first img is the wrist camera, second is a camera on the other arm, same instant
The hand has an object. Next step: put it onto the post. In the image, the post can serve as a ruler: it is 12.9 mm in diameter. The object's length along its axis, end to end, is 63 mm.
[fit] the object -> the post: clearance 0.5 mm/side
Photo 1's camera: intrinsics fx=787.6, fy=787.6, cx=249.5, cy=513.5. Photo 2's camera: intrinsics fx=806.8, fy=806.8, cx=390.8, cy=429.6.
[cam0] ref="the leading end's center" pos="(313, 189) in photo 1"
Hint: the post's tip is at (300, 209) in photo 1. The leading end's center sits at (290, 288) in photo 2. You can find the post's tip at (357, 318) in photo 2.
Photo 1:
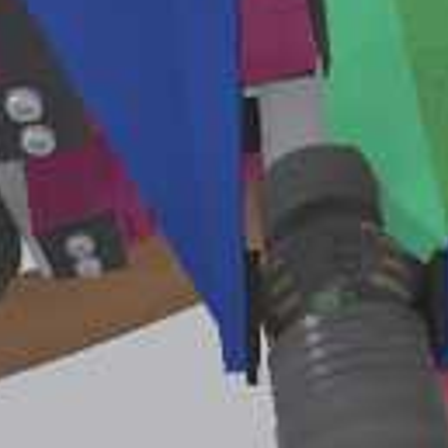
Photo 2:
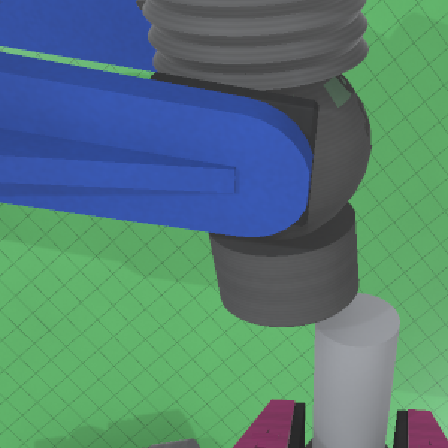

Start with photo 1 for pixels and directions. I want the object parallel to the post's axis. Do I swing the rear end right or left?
Left
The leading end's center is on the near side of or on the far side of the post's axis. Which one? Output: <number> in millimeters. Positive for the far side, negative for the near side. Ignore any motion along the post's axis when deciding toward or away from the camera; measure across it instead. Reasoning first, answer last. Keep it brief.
Photo 1: leading end at (313, 189), post at (300, 209)
Photo 2: leading end at (290, 288), post at (357, 318)
Let g be the gap along the axis, d the offset away from photo 1's camera, and s the offset to the right in photo 1
s ≈ 2.6 mm
In photo 1 it looks -3.1 mm out along the axis: 0.81 g + 0.58 d - 0.01 s = -3.1
In photo 2 it looks -10.4 mm across the axis (right is positive): 1.0 d - 0.1 s = -10.4
Solving: g = 3.5 mm, d = -10.1 mm
So: -10.1
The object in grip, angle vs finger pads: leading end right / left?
Left
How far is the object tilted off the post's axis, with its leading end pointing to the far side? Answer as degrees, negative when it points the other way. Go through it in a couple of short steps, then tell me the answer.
If it were straight, the object would be seen about 53° from end-on
It's seen about 48° from end-on
Its rear end leans 53 - 48 = 5° to the near side, so its leading end points to the far side
So: 5
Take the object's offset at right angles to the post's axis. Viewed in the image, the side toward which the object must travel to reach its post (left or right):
Left
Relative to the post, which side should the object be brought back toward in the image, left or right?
Left
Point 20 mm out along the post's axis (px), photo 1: (308, 304)
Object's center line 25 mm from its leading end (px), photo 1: (337, 307)
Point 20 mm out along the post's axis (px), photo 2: (366, 202)
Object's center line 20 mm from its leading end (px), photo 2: (274, 159)
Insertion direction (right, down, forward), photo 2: [-0.09, 0.68, 0.73]
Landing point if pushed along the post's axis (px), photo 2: (290, 306)
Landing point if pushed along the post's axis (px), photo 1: (312, 172)
